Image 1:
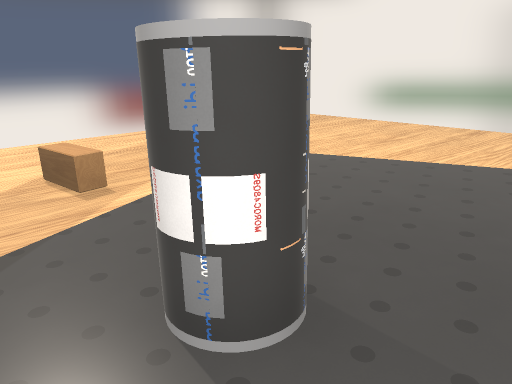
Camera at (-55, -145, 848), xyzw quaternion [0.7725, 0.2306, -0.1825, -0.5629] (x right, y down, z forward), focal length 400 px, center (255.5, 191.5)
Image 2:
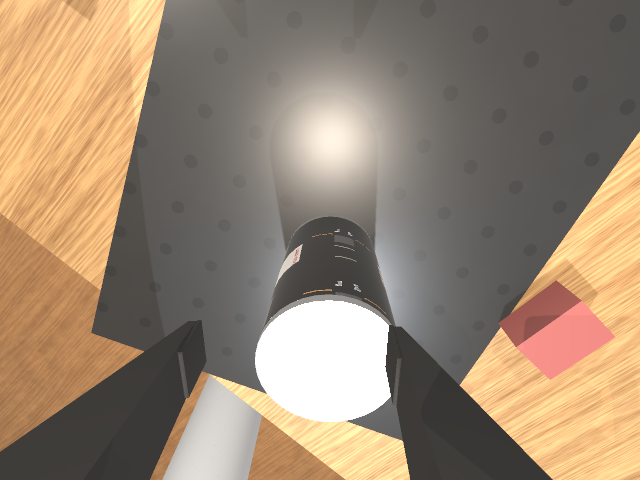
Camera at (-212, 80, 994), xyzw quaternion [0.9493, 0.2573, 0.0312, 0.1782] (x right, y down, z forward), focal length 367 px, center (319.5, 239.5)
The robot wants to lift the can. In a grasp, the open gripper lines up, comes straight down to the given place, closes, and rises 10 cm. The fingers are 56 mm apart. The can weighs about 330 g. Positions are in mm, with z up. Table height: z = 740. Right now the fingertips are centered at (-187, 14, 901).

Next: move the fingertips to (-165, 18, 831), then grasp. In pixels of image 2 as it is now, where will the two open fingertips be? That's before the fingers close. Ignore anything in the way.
(294, 268) and (409, 271)

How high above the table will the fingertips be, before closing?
91 mm

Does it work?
No

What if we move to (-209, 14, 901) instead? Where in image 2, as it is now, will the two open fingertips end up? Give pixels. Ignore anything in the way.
(134, 307) and (322, 312)

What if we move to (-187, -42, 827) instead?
(207, 331) and (310, 334)

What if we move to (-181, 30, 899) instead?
(243, 308) and (429, 313)

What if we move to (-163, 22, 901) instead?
(285, 357) and (466, 362)

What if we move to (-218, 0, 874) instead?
(137, 289) and (285, 293)

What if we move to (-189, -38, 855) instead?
(188, 358) and (307, 361)

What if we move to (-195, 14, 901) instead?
(180, 329) and (364, 334)
